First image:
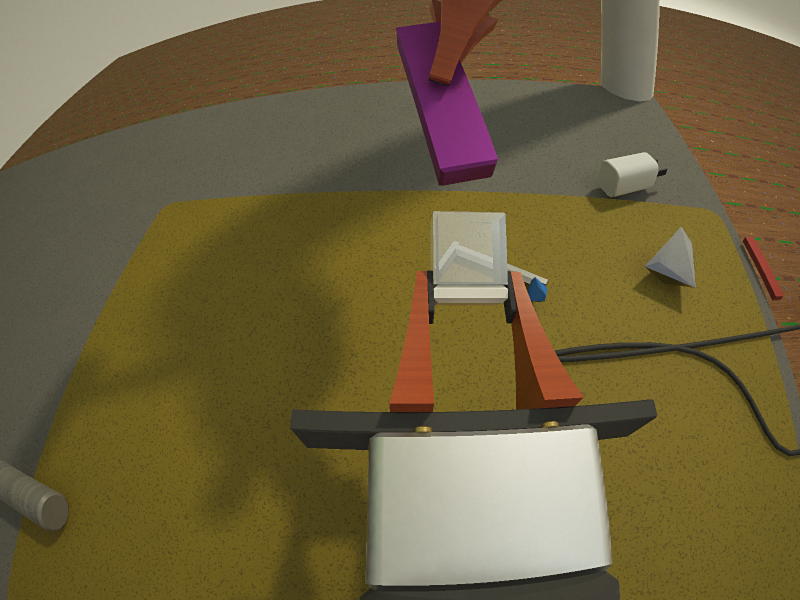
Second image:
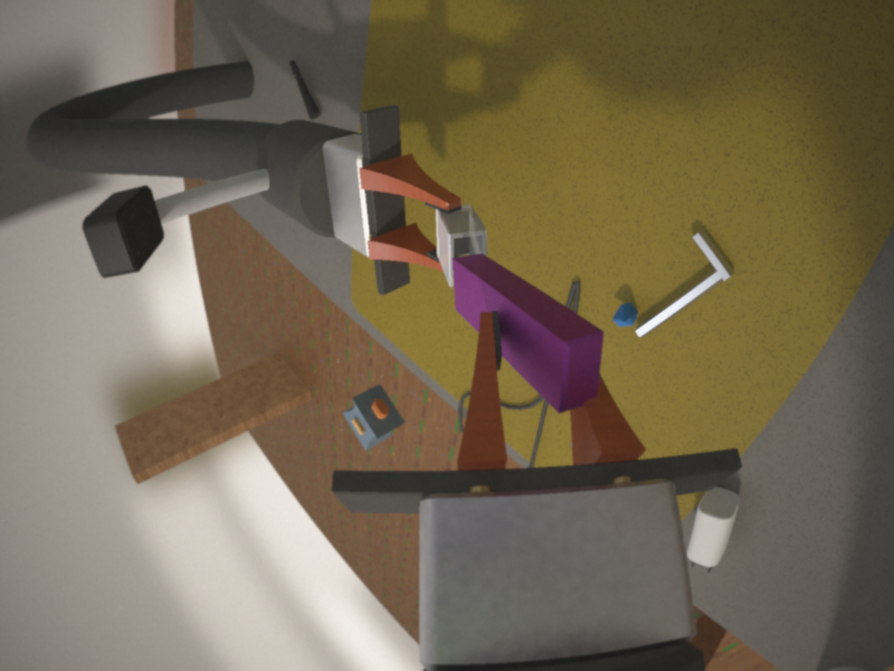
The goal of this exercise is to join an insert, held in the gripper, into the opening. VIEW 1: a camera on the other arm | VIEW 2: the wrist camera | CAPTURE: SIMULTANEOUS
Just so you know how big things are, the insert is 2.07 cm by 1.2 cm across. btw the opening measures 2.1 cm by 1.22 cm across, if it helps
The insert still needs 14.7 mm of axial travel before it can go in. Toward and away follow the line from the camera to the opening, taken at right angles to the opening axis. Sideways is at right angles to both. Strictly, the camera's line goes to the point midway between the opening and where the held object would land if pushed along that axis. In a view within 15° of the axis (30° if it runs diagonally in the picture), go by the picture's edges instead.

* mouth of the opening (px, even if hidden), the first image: (466, 217)
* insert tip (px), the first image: (468, 174)
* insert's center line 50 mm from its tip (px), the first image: (434, 73)
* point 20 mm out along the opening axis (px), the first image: (464, 165)
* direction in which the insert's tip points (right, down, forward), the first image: [0.21, 0.95, -0.22]
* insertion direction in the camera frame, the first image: [0.00, 1.00, -0.07]
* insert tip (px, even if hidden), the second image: (467, 280)
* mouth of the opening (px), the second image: (468, 259)
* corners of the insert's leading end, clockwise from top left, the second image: (454, 259), (478, 255), (479, 300), (456, 305)
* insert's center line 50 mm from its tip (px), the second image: (531, 332)
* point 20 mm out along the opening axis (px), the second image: (481, 285)
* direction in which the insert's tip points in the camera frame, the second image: [-0.35, -0.40, 0.85]
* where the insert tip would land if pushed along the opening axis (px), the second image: (458, 262)
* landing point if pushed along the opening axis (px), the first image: (470, 214)
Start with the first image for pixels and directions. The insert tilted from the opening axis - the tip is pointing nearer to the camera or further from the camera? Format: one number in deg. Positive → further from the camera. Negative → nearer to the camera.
-7
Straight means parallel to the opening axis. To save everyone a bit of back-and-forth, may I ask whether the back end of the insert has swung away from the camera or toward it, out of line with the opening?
Away
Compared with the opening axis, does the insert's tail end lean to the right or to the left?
left
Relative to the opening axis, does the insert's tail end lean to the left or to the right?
left
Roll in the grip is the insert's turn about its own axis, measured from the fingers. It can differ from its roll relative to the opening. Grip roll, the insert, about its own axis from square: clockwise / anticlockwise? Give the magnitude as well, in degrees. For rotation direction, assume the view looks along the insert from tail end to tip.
anticlockwise, 2°
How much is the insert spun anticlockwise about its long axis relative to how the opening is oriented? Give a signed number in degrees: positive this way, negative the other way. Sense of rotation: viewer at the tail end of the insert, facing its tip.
-1
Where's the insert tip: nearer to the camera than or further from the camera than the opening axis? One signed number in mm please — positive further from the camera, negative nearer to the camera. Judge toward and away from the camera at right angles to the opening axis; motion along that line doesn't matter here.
-3.8
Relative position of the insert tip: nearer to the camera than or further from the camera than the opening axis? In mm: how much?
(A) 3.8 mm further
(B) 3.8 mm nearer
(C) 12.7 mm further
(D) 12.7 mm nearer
B
